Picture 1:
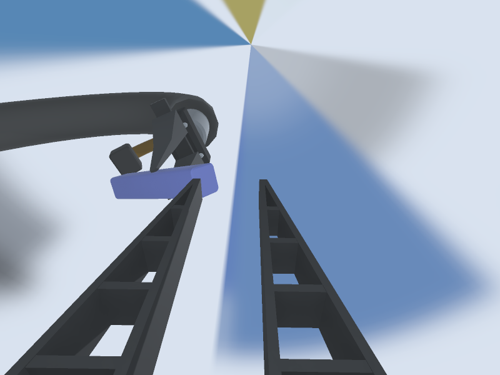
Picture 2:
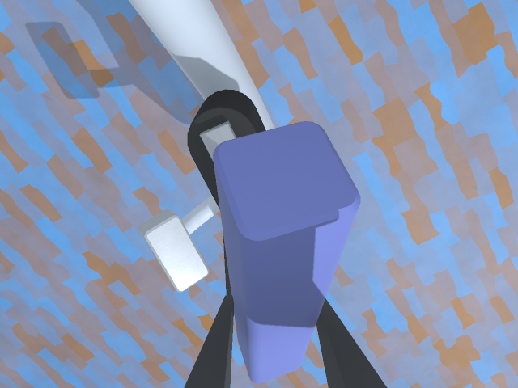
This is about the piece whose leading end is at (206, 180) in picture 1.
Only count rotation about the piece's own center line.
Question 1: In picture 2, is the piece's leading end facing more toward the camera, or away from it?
Away
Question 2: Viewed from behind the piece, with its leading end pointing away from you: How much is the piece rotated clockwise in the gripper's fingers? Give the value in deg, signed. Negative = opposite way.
-18
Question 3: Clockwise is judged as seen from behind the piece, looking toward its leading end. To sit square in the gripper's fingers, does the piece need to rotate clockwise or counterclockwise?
Clockwise
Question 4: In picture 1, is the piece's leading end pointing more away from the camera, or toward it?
Toward
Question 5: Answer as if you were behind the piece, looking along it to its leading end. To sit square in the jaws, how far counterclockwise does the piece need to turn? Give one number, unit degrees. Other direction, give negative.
-18
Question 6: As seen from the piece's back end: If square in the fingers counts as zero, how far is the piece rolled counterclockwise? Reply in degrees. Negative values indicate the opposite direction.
18
